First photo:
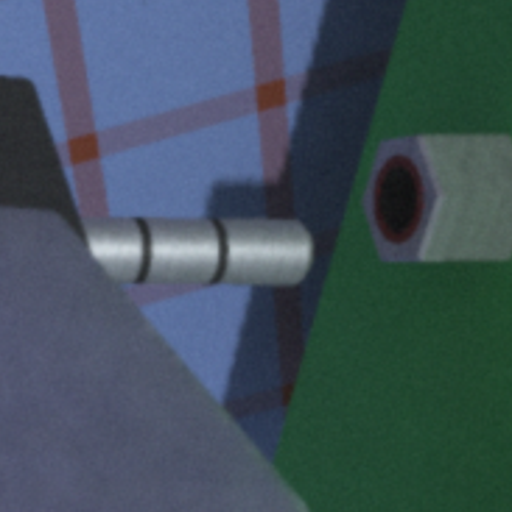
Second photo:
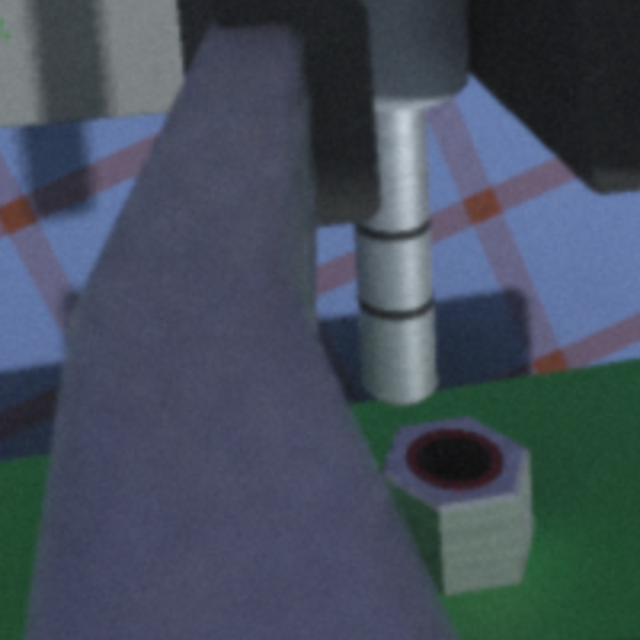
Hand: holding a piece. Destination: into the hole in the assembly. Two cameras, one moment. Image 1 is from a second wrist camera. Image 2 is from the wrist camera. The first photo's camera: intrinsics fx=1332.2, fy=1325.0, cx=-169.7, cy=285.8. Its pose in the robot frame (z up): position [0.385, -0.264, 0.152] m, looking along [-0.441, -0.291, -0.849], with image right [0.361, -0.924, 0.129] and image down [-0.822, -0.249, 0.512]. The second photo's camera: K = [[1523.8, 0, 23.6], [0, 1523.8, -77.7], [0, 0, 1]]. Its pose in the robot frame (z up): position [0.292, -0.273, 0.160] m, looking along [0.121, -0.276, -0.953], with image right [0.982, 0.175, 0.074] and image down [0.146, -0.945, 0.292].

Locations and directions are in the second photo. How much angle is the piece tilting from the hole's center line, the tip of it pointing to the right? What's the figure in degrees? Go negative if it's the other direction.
-1
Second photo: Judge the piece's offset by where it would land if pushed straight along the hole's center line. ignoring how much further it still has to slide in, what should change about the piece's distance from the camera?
make it farther
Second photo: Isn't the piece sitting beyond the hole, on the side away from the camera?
No
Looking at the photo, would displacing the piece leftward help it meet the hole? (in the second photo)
No
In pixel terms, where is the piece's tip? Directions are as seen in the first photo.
(302, 252)
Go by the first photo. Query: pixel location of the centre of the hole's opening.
(397, 199)
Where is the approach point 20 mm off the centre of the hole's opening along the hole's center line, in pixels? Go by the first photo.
(201, 200)
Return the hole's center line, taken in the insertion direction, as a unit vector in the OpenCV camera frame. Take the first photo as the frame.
[0.99, -0.01, 0.14]
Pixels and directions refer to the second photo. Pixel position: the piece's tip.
(399, 390)
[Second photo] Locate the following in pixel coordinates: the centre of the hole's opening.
(454, 458)
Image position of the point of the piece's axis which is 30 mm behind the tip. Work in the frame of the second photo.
(384, 76)
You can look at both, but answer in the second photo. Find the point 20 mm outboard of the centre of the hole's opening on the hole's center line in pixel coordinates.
(443, 265)
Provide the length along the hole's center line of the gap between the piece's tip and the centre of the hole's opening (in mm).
9.2 mm
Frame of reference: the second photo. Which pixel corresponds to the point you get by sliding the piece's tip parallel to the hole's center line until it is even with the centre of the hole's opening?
(405, 477)
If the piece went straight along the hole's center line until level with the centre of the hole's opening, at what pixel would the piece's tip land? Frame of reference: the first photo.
(390, 251)
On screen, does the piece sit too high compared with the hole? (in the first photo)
No
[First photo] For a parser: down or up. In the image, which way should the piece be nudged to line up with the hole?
up
